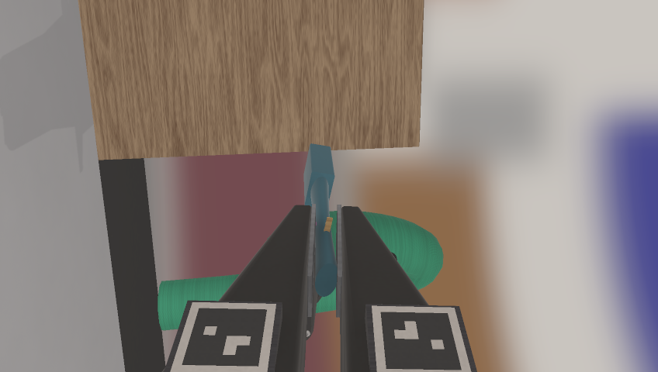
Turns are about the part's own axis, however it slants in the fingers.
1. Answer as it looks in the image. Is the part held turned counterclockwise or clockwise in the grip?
Clockwise
